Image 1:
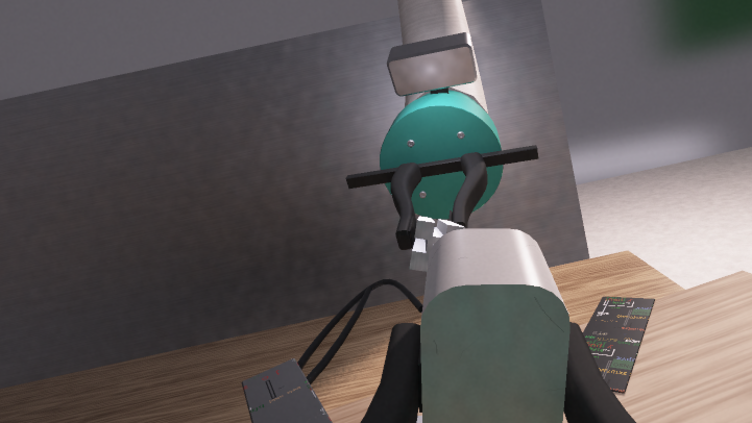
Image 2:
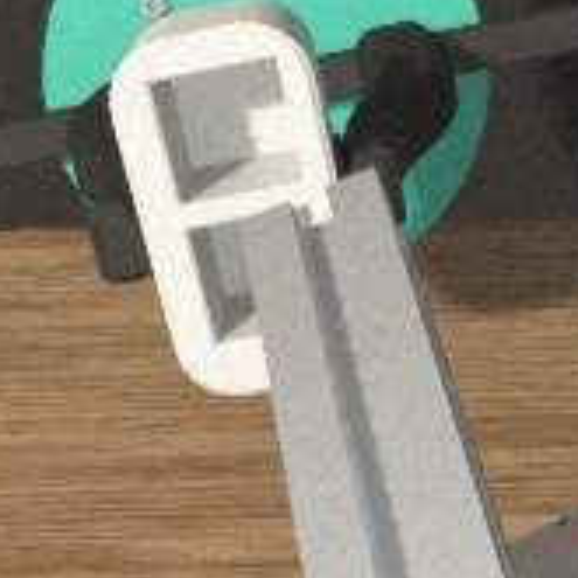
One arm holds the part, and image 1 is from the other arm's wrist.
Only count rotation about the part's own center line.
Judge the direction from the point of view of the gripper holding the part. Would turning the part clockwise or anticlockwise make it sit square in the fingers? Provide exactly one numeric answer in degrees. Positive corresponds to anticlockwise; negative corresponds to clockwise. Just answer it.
-18
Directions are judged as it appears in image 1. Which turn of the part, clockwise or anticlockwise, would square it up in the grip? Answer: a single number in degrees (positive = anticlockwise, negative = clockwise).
18
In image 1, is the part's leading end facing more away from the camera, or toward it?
toward
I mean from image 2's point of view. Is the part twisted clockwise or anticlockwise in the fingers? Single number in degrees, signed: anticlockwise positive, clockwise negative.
18
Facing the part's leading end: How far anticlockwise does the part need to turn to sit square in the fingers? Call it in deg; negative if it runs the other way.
18
